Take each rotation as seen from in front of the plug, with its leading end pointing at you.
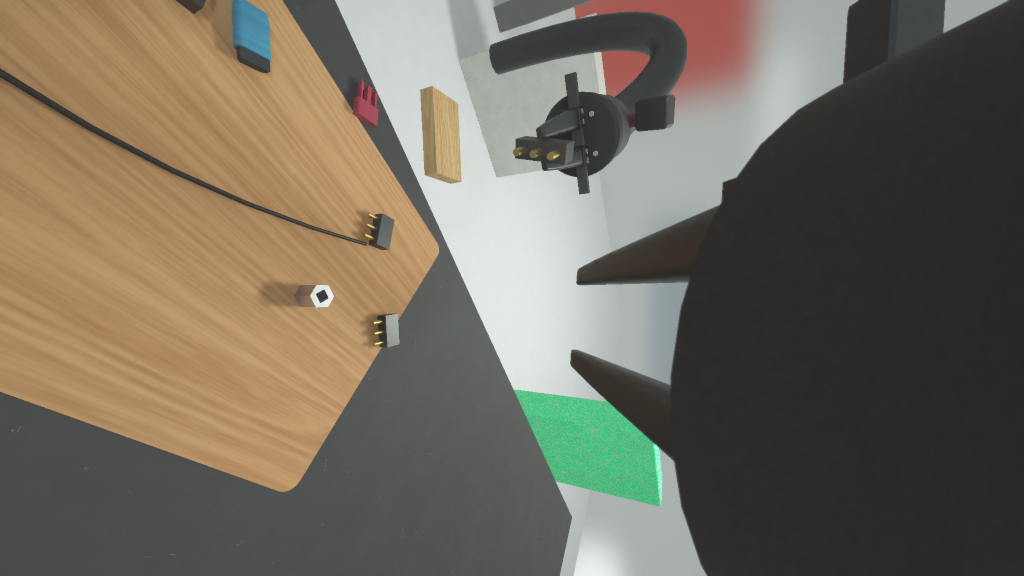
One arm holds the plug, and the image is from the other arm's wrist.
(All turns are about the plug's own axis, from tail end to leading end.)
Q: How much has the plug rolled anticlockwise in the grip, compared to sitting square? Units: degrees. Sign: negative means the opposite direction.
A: -15

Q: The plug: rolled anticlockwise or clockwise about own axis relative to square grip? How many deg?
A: 15° clockwise
